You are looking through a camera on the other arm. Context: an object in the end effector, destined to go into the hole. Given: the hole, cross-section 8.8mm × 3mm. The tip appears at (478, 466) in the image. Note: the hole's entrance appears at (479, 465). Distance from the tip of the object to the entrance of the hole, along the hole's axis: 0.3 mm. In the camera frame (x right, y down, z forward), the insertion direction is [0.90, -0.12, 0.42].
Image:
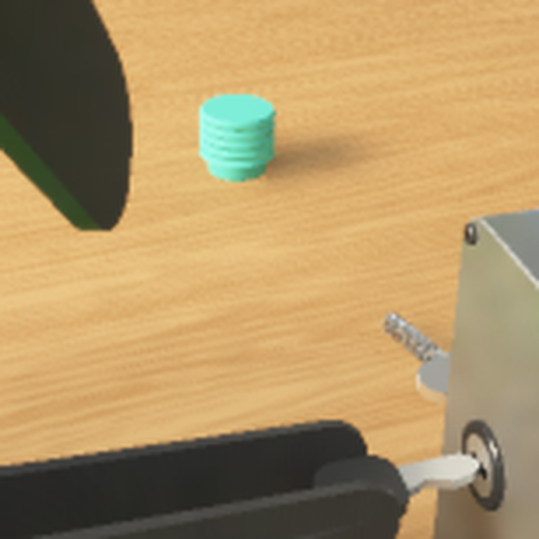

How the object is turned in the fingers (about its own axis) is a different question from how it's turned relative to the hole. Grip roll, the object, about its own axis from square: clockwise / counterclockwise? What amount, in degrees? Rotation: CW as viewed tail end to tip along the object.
Can't tell exactly from this view: somewhere between 26° clockwise and 19° counterclockwise. I'd look again from closer, or from another side.
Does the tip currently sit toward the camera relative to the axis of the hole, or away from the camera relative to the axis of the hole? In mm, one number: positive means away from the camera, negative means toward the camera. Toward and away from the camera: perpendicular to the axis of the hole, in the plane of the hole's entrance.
0
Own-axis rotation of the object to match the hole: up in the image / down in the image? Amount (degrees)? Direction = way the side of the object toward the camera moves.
Can't tell exactly from this view: probably between 10° up and 34° down. A closer look or another angle would help.
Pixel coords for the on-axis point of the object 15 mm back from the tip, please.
(416, 479)
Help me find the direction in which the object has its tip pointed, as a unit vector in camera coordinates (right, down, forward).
[0.90, -0.12, 0.41]
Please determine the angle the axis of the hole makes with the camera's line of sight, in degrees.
69°
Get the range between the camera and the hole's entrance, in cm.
28.8 cm
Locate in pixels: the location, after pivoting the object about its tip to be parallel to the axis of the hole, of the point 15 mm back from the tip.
(416, 480)
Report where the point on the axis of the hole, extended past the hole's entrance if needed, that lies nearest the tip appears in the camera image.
(478, 465)
